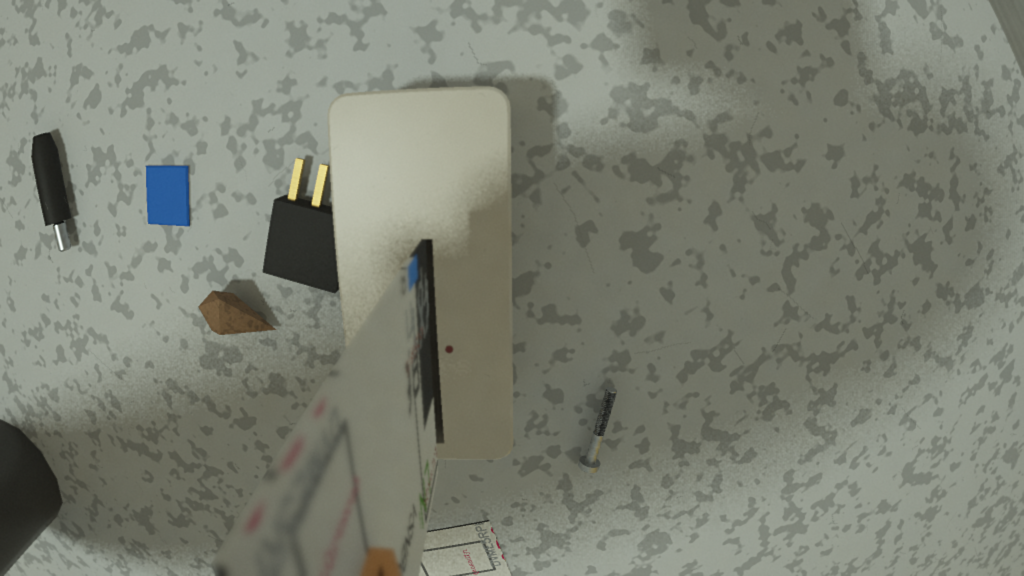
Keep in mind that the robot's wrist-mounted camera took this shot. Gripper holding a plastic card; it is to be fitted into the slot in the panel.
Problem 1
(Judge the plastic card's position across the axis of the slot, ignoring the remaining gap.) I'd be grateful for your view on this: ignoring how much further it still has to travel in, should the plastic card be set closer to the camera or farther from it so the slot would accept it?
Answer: farther
